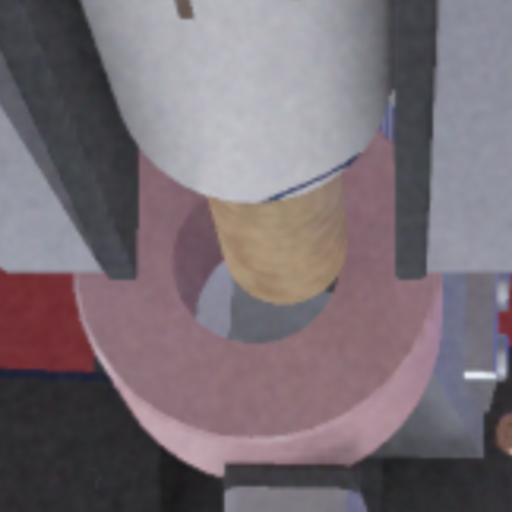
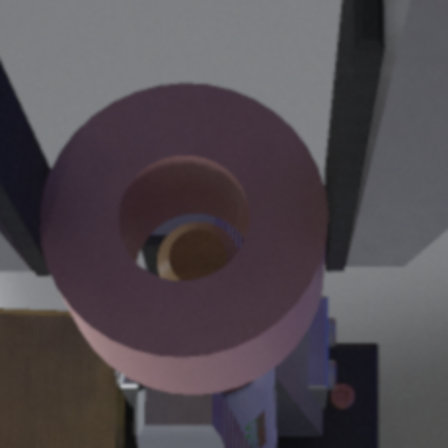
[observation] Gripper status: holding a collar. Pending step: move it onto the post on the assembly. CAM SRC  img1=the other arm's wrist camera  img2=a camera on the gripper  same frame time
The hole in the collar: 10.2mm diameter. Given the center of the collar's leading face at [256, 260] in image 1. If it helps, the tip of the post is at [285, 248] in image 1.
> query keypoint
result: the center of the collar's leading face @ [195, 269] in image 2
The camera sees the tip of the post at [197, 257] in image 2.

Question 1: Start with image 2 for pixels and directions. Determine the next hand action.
Move the collar 1.9 mm away from the viewer. Then push it straight on.
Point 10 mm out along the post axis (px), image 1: [294, 297]
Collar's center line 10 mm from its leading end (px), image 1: [270, 309]
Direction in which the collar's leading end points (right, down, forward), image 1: [-0.03, -0.12, -0.99]
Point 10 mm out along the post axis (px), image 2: [189, 216]
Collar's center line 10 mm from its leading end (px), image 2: [185, 226]
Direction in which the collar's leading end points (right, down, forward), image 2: [0.03, 0.16, 0.99]
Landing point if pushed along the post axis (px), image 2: [196, 277]
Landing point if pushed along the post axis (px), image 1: [253, 249]
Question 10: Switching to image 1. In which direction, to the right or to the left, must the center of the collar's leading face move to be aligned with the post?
Right
